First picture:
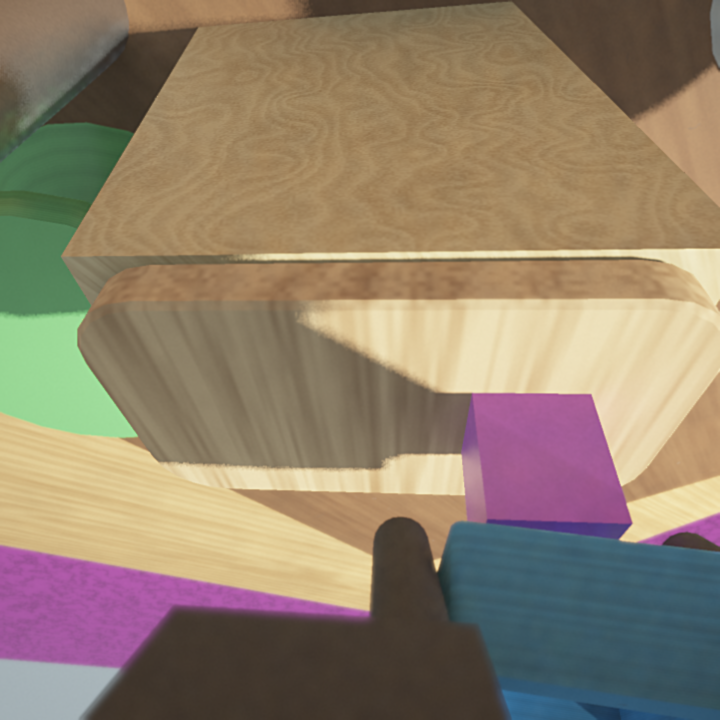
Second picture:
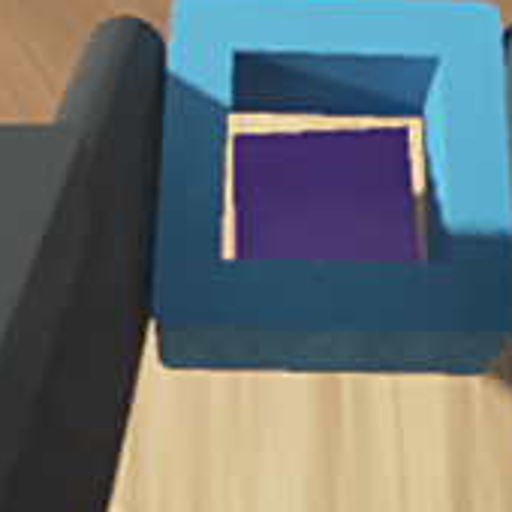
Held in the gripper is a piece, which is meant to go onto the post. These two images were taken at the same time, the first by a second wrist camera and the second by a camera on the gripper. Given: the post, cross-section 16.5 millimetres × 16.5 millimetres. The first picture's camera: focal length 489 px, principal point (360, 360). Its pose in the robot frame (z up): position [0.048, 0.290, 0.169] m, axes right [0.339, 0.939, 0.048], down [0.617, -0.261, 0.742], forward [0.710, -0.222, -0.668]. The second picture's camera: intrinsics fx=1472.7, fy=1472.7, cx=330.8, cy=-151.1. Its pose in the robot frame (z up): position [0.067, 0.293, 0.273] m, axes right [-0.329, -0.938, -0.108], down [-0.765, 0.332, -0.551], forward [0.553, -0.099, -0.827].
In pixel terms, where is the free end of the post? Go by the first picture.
(543, 548)
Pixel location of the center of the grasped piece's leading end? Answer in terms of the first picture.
(552, 582)
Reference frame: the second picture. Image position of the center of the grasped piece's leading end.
(325, 210)
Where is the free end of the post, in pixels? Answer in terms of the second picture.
(324, 215)
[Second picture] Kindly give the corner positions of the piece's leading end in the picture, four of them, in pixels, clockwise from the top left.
(175, 59), (474, 69), (492, 377), (155, 371)
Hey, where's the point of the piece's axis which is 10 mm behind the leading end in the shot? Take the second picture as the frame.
(334, 168)
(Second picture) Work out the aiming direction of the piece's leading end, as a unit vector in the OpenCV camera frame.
[-0.07, 0.54, 0.84]
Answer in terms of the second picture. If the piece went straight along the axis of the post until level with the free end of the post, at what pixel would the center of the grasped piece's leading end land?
(325, 228)
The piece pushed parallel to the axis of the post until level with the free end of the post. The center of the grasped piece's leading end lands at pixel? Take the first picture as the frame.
(545, 544)
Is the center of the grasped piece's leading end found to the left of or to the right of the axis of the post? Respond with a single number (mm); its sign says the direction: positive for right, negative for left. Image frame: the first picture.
0.3
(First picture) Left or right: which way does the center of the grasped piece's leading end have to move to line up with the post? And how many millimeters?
left, 0.3 mm
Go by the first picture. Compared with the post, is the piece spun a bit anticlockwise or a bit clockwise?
clockwise
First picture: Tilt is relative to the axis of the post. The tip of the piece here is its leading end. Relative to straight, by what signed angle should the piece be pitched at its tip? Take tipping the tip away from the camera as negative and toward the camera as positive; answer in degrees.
+2°
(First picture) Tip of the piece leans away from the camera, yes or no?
Yes
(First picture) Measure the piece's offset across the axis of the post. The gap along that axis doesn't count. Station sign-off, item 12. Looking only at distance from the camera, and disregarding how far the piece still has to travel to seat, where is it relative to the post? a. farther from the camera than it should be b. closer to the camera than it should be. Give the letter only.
b
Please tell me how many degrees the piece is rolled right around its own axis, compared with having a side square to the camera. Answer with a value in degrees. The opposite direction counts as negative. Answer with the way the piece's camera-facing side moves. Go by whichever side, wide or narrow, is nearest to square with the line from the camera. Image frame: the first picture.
18
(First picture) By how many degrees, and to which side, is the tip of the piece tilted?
4° to the right
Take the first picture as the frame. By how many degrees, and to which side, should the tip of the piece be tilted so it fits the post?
4° to the left
